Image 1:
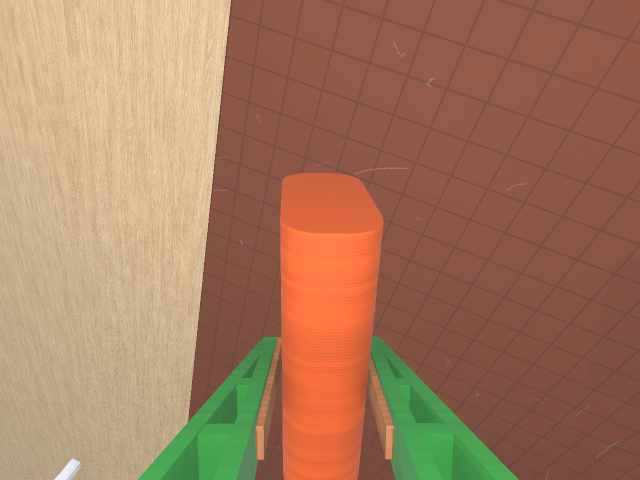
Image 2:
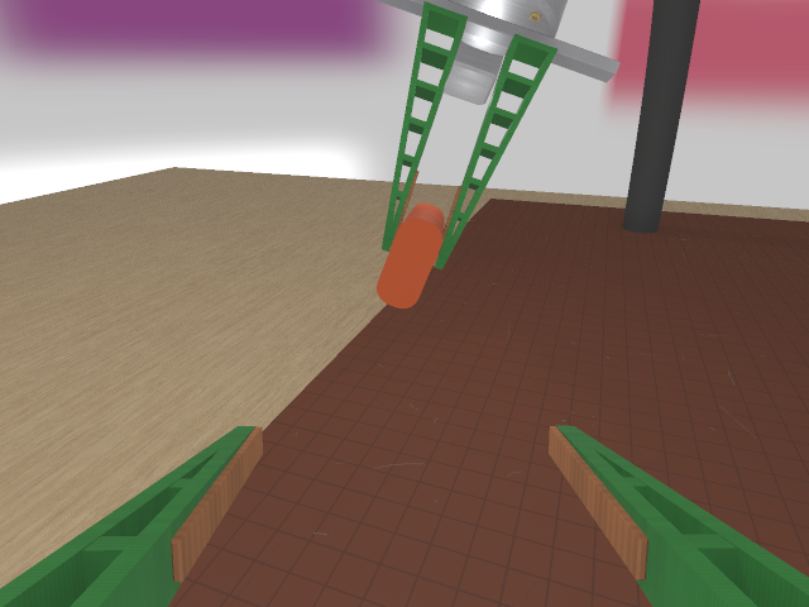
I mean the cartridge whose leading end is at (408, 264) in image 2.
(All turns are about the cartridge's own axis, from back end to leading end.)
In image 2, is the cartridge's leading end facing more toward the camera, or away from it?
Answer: toward
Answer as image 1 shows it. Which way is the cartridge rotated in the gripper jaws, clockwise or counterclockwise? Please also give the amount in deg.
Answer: 3 deg counterclockwise
